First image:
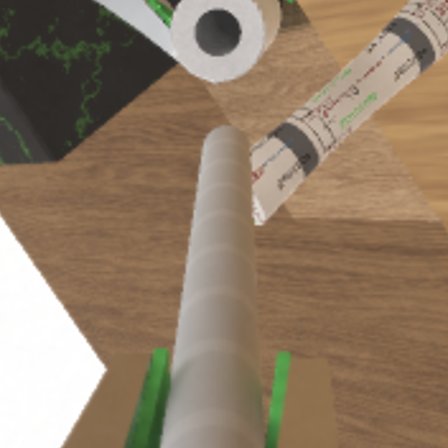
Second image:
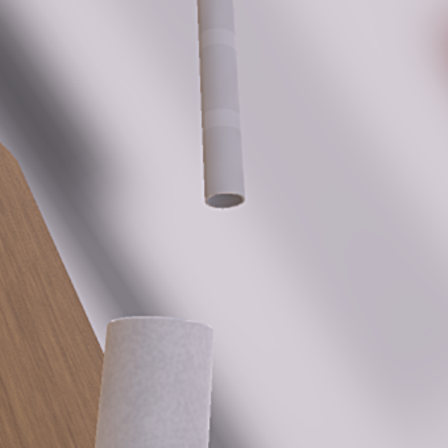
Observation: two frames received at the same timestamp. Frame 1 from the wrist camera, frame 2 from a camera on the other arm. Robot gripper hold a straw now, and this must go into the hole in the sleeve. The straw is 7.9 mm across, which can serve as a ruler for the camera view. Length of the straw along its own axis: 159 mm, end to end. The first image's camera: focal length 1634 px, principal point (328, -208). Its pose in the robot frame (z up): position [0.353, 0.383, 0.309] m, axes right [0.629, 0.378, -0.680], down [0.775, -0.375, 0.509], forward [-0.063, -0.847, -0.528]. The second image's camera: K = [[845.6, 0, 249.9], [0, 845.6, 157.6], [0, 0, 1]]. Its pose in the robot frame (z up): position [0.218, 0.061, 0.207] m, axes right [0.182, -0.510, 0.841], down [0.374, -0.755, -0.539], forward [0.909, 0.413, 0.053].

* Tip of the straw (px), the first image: (226, 149)
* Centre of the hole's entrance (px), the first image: (217, 32)
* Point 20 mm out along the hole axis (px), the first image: (203, 45)
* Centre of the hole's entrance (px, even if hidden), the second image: (161, 326)
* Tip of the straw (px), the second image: (225, 200)
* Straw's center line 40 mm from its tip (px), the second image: (216, 29)
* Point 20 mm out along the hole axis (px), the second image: (169, 212)
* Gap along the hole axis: 27.5 mm
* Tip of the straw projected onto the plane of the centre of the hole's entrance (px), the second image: (217, 343)
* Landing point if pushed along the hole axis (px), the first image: (244, 121)
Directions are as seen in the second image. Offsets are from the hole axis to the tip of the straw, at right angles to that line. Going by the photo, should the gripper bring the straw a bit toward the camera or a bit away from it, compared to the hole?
A bit toward the camera, 13.5 mm.
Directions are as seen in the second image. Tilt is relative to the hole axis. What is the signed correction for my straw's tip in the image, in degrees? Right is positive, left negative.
-5°
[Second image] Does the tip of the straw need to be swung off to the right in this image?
No.
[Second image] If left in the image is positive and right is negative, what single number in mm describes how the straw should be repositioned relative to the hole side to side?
+10.1 mm
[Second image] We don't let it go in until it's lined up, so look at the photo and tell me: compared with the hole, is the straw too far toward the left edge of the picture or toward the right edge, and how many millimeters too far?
Toward the right edge, 10.1 mm
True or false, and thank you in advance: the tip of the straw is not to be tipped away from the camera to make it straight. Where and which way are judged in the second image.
False
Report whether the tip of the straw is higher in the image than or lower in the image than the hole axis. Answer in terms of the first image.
Lower
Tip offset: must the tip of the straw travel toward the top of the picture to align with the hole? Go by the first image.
Yes
